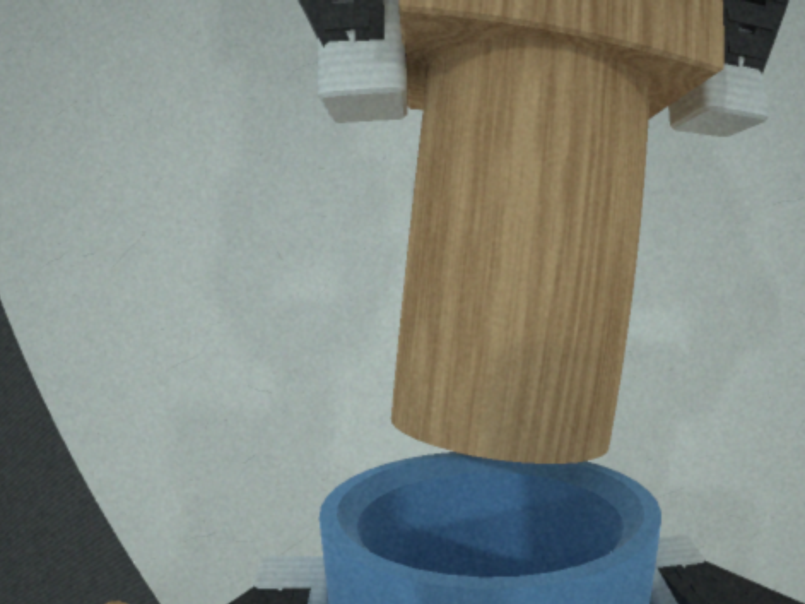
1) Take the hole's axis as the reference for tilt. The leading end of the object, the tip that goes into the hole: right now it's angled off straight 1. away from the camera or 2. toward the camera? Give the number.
2

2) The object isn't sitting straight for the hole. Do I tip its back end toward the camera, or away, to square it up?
Toward

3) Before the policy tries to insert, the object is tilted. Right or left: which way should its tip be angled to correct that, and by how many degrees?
Right, 7.5 degrees

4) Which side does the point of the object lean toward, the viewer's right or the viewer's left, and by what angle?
The viewer's left, 7.5°

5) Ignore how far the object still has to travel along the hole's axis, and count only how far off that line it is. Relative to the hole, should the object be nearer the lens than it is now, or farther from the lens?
Nearer

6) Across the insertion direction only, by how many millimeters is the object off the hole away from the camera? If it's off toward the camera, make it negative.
+13.8 mm

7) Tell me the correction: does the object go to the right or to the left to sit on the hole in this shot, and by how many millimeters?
To the left, 1.1 millimeters
